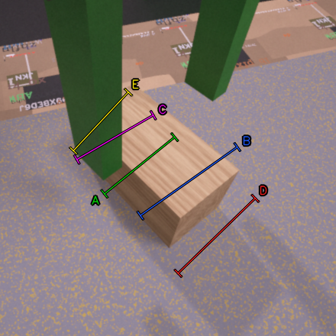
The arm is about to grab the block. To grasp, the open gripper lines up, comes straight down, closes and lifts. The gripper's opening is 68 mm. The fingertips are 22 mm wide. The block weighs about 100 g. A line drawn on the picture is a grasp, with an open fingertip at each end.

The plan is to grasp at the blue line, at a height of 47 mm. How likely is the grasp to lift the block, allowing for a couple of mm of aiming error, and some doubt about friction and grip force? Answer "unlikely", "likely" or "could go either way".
unlikely
